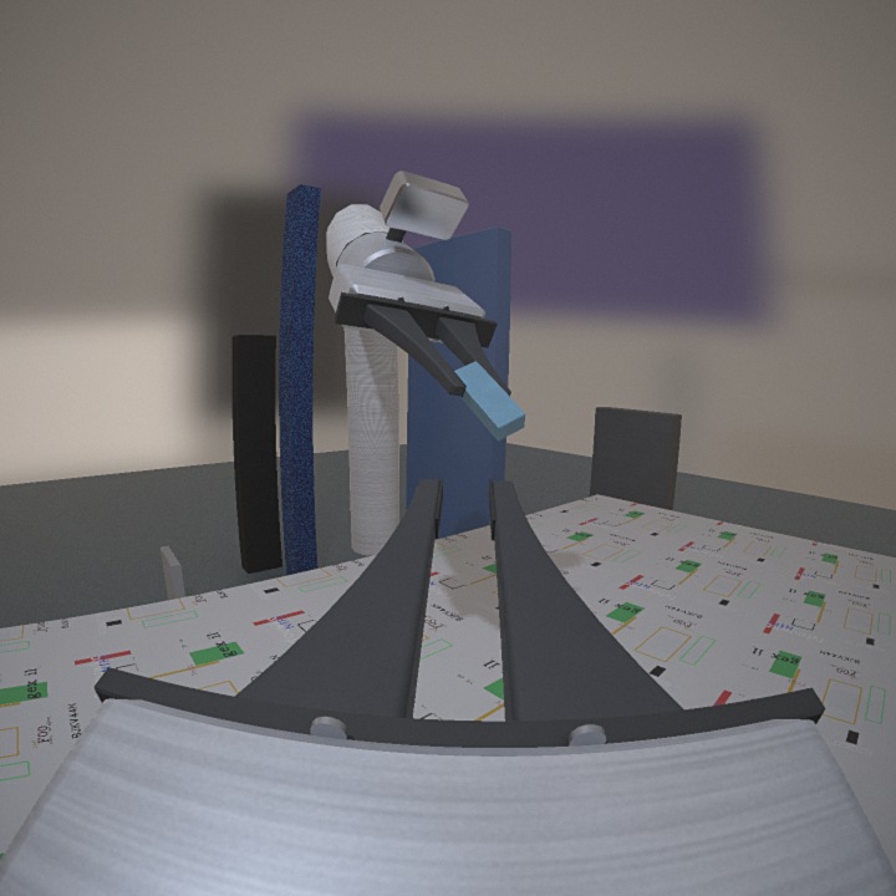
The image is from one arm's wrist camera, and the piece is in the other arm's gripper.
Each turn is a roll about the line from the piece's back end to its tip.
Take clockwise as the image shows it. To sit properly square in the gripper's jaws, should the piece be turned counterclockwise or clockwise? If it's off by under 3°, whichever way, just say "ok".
Clockwise
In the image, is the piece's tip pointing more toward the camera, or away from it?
Toward
